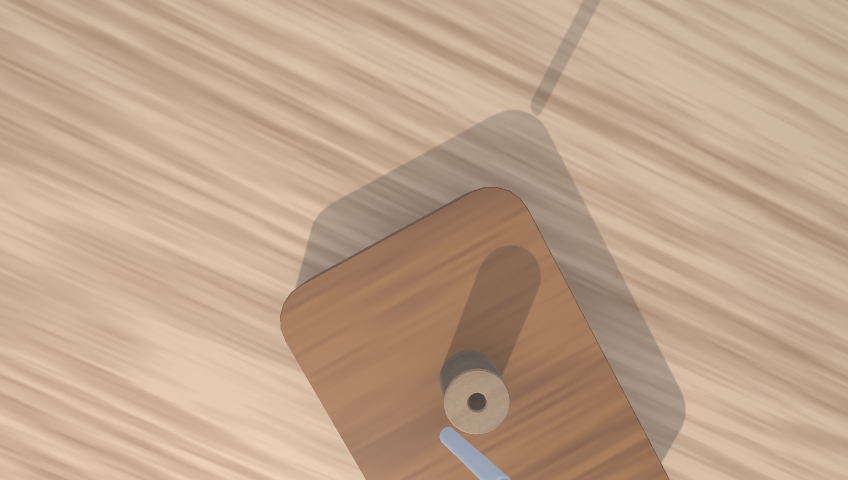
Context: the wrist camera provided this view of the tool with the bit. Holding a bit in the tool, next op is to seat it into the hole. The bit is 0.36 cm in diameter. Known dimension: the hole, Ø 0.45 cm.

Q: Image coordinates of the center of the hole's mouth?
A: (477, 402)
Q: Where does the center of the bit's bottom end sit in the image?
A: (446, 434)
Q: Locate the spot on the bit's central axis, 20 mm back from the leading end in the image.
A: (489, 474)
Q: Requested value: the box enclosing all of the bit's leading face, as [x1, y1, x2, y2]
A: [439, 426, 454, 443]
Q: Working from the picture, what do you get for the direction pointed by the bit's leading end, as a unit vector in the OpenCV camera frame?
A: [-0.34, 0.01, 0.94]
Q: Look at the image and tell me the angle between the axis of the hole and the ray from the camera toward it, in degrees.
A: 23°
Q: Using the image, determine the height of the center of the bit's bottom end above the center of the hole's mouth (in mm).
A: 12.9 mm
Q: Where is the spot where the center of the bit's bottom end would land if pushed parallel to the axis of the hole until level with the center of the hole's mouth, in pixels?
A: (442, 410)
